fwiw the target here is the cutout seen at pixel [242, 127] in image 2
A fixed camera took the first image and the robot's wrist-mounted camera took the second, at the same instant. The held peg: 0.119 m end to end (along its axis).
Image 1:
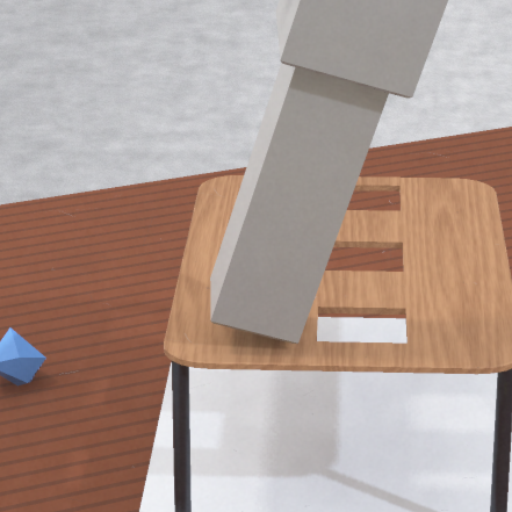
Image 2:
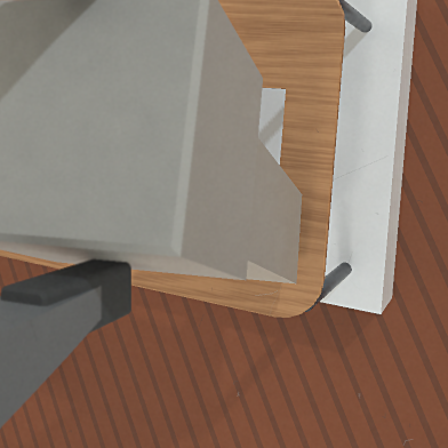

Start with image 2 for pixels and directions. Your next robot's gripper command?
Tilt the held peg's tail end 15° down in the image and 10° away from the camera, pivoting on its tip. Turn it 5° clockwise, as seen from its tail end. Move the held peg 33.3 mm up in the image. Then slide it straight in.

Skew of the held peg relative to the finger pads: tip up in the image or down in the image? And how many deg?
Down, 17°

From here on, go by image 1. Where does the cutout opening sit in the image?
(361, 324)

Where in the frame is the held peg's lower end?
(252, 313)

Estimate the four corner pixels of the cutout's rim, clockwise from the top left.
(318, 306), (405, 308), (407, 343), (316, 341)

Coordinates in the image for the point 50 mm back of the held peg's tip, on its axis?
(304, 161)

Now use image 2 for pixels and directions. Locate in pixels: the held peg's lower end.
(256, 235)

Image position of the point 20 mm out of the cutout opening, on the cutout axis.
(217, 127)

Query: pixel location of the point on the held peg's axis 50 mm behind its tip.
(209, 204)

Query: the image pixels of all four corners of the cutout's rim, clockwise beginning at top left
(208, 84), (285, 88), (278, 173), (201, 164)

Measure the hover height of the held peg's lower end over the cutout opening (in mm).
7.1 mm

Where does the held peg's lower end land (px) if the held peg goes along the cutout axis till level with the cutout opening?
(264, 232)

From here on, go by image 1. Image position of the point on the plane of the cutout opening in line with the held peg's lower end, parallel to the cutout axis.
(252, 335)

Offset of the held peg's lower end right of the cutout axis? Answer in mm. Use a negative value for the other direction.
-31.9

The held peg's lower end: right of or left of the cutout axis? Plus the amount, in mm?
Left, 31.9 mm
